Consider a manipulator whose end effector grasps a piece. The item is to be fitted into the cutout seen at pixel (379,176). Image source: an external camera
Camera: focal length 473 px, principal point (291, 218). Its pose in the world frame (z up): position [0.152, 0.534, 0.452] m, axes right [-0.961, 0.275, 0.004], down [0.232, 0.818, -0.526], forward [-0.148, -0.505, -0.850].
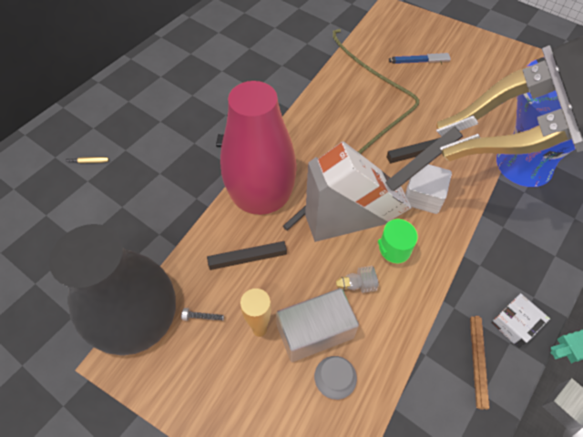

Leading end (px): (389, 187)
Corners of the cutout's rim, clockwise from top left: (374, 169), (379, 173), (384, 182), (378, 178)
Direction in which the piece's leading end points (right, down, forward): [-0.72, 0.61, 0.34]
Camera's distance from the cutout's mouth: 44.1 cm
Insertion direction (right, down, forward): [-0.75, 0.51, 0.41]
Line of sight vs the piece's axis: 81.8 degrees
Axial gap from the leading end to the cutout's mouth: 2.4 mm
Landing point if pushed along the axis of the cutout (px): (387, 188)
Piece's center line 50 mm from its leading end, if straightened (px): (438, 156)
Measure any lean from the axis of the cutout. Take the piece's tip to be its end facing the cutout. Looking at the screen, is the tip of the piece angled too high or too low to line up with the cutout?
Too low
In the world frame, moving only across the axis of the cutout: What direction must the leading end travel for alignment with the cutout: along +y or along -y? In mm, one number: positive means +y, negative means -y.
-11.7
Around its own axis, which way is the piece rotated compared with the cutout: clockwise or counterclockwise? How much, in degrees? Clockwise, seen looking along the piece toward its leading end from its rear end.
Hard to tell from this view: somewhere between 14.0 degrees counterclockwise and 56.0 degrees counterclockwise. A closer look or another angle would help.
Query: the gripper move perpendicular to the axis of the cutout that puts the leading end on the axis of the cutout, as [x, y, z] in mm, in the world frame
[4.1, -11.7, 5.2]
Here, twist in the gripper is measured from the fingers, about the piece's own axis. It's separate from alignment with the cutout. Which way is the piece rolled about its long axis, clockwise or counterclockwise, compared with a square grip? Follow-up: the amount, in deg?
Can't tell exactly from this view: somewhere between 2.0 degrees counterclockwise and 43.0 degrees counterclockwise. I'd look again from closer, or from another side.
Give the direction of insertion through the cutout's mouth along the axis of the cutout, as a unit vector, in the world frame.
[0.78, 0.00, -0.62]
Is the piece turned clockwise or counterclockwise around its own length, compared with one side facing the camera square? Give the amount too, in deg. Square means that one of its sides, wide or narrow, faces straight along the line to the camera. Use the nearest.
Unclear from this view: somewhere between 27.0 degrees clockwise and 14.0 degrees counterclockwise. A closer look or another angle would help.
